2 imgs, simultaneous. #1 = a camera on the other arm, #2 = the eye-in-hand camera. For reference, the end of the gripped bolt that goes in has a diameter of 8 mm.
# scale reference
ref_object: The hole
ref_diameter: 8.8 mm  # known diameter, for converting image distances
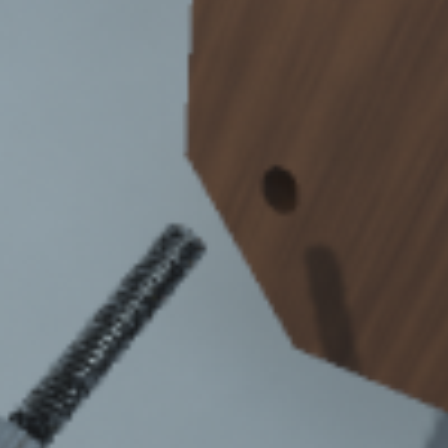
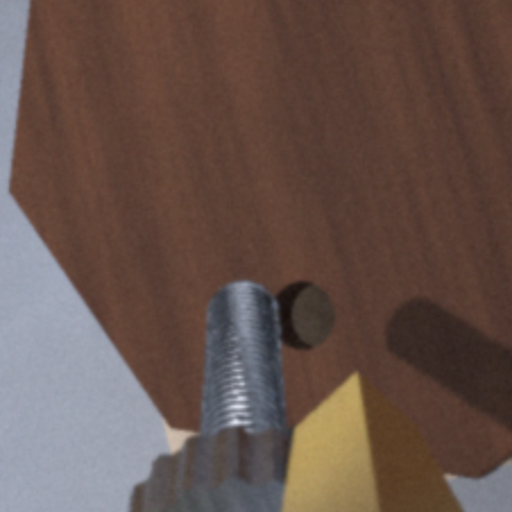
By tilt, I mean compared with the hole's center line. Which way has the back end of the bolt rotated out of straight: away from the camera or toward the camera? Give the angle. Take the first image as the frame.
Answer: Away from the camera, 16°
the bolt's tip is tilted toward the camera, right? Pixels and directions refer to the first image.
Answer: yes
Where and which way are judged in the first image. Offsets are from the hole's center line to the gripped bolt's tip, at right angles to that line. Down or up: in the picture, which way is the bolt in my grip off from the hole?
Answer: down
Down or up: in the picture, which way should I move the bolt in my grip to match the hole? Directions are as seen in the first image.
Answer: up
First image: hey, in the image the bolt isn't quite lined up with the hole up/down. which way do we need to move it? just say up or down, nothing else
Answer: up
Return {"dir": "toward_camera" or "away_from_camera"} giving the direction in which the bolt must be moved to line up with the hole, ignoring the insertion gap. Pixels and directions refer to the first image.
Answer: {"dir": "away_from_camera"}
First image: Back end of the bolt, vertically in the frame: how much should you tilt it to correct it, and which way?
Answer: 29°, up
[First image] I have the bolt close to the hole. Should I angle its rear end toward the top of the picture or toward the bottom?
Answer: Top
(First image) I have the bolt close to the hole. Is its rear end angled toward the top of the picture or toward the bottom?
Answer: Bottom
